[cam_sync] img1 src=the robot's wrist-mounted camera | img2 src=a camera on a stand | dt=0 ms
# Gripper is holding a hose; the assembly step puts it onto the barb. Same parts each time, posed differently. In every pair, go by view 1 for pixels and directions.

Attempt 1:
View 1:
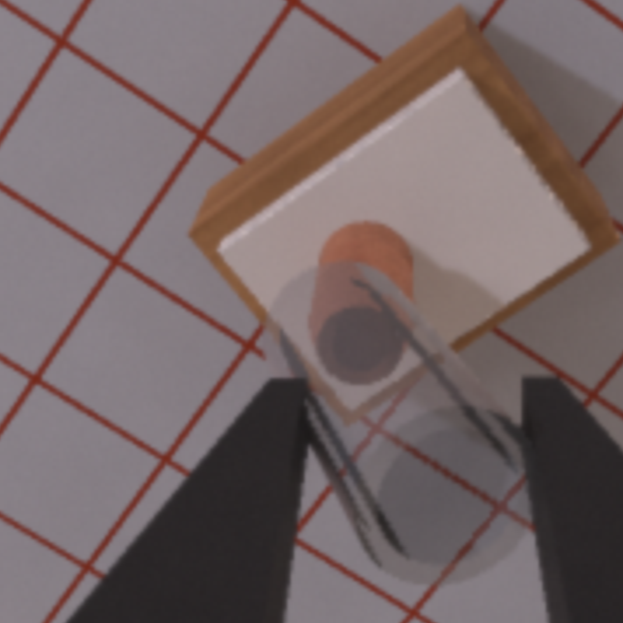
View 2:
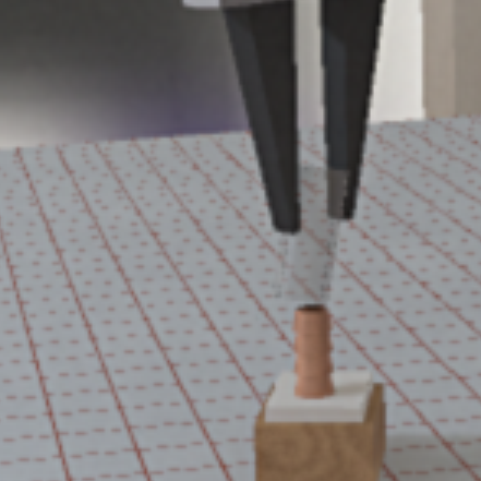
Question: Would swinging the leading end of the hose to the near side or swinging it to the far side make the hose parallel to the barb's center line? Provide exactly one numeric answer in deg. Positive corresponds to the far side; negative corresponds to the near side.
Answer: -2.8
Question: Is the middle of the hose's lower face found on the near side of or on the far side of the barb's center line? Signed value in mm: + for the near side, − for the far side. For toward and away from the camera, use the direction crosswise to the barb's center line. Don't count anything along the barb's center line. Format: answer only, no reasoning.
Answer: 2.6
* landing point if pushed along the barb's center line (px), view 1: (337, 324)
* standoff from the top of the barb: 2.7 mm

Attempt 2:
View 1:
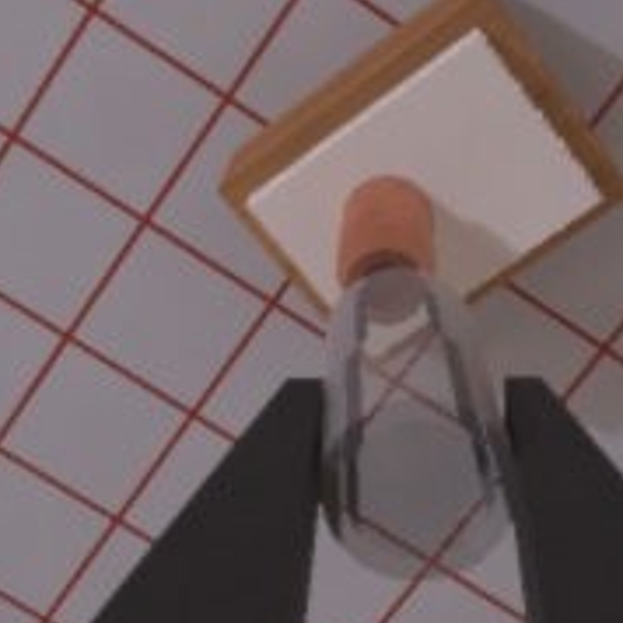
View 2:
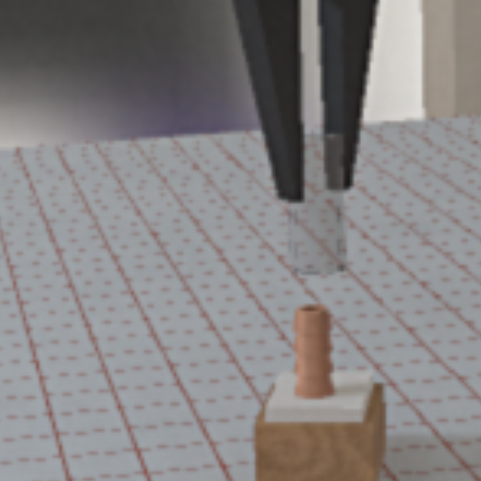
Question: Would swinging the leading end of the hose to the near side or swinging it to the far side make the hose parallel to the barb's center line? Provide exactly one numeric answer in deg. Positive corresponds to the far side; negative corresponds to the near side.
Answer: -4.2
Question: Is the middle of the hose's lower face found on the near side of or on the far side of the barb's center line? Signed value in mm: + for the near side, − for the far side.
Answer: -1.9
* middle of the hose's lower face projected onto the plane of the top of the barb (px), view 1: (400, 301)
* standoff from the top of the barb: 12.5 mm

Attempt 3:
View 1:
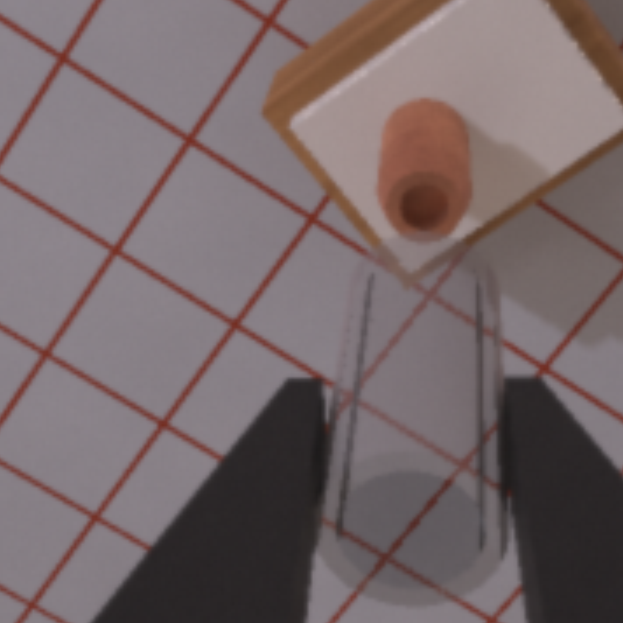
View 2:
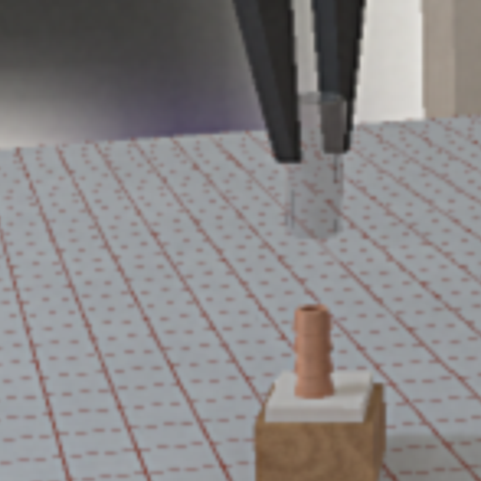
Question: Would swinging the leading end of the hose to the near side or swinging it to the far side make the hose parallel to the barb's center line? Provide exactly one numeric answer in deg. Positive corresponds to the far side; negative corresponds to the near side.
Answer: 5.4
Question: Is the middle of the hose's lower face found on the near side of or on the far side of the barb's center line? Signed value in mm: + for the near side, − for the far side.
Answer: -1.7
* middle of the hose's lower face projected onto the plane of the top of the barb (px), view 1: (424, 218)
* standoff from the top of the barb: 25.5 mm
